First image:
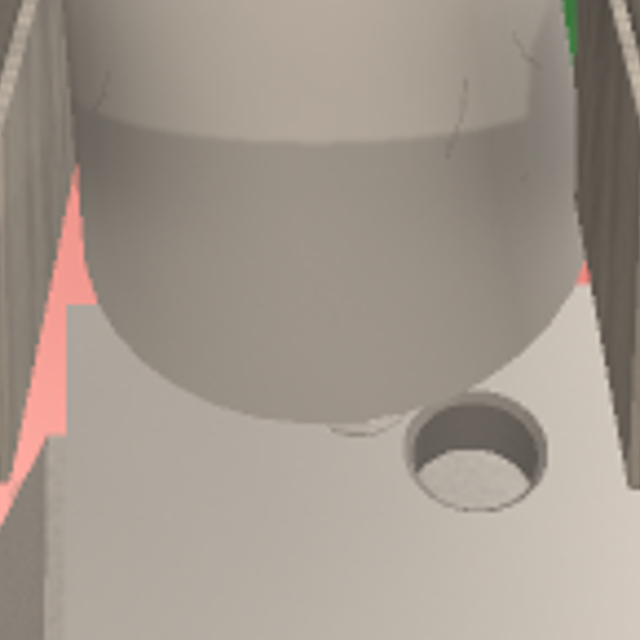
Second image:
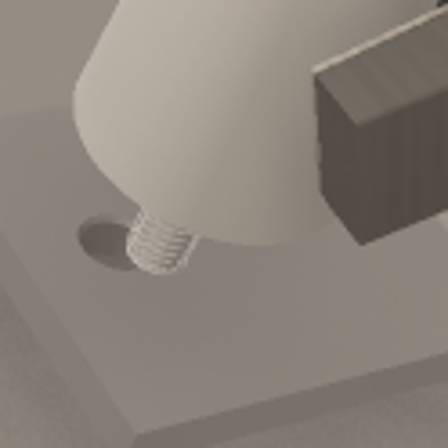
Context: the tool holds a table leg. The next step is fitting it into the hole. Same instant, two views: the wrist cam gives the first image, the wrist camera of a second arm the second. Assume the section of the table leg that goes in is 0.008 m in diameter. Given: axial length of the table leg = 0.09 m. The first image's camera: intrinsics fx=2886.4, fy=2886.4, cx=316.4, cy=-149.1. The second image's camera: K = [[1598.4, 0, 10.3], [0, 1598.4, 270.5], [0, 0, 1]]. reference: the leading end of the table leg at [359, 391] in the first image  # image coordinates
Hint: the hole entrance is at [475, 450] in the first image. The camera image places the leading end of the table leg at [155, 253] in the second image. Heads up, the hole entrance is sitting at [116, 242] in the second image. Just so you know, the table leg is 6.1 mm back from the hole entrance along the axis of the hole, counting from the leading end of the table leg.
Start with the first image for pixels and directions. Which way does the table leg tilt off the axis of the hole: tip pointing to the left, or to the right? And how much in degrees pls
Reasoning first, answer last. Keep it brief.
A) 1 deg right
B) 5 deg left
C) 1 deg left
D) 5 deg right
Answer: Tip at [359, 391]
30 mm back along its center line: [324, 111]
If it were straight, that would be at [367, 108]
The difference has a component of 42.6 px to the left
At about 16.04 px/mm, that's 42.6 / 16.04 = 2.7 mm
Its tail end leans asin(2.7 / 30) = 5° that way, so its tip points to the right
Final answer: D

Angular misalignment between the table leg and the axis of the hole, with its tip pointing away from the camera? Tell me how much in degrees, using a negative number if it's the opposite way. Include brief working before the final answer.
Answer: If it were straight, the table leg would be seen about 35° from end-on
It's seen about 35° from end-on
Its tail end leans 35 - 35 = 0°
Final answer: 0

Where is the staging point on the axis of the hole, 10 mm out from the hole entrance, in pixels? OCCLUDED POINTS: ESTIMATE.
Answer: [482, 366]

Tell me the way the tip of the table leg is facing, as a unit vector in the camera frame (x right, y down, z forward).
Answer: [0.08, 0.71, 0.70]

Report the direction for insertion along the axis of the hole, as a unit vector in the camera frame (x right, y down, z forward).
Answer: [-0.01, 0.72, 0.70]

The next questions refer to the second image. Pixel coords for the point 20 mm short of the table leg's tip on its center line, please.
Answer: [212, 137]

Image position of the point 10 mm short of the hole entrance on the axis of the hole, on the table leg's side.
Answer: [138, 184]

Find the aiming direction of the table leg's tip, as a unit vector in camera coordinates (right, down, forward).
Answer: [-0.26, 0.65, 0.72]

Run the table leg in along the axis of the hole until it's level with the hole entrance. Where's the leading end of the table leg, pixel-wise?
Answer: [141, 288]

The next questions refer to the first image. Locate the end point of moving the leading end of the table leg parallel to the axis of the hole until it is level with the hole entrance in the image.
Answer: [358, 442]

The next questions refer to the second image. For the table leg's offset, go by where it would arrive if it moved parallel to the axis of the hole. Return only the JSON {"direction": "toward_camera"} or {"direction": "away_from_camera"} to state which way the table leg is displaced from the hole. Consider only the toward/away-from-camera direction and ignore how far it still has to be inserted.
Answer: {"direction": "toward_camera"}
